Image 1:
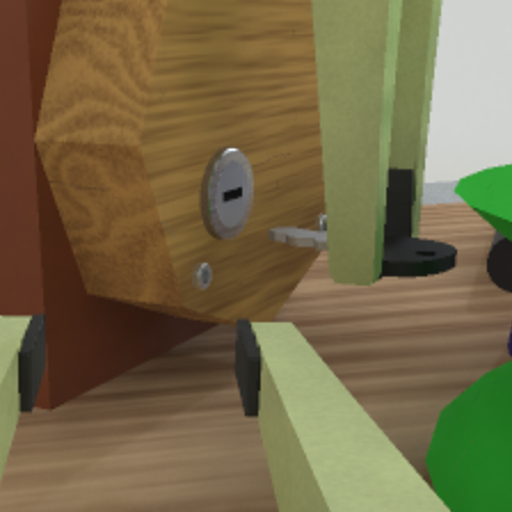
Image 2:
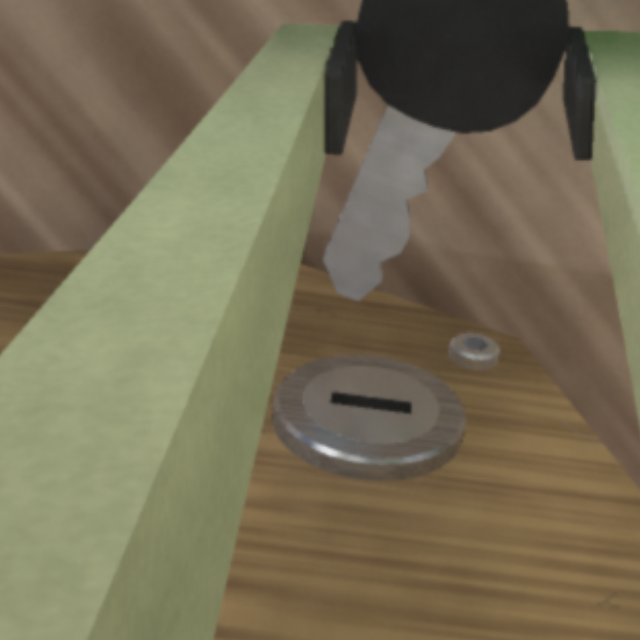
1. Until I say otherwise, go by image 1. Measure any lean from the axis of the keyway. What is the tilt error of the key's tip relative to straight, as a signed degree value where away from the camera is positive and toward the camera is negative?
+13°
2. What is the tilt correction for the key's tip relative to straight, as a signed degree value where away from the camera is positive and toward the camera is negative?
-13°
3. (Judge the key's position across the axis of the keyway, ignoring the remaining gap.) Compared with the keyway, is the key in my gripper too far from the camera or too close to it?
It's too far from the camera.
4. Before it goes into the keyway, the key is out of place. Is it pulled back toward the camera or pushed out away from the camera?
Pushed out
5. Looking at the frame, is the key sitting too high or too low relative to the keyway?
Too low
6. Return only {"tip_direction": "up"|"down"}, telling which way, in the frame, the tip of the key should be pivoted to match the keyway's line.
{"tip_direction": "down"}
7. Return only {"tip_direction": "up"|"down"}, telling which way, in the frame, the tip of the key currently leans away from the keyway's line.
{"tip_direction": "up"}
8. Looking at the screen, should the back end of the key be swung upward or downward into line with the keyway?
upward
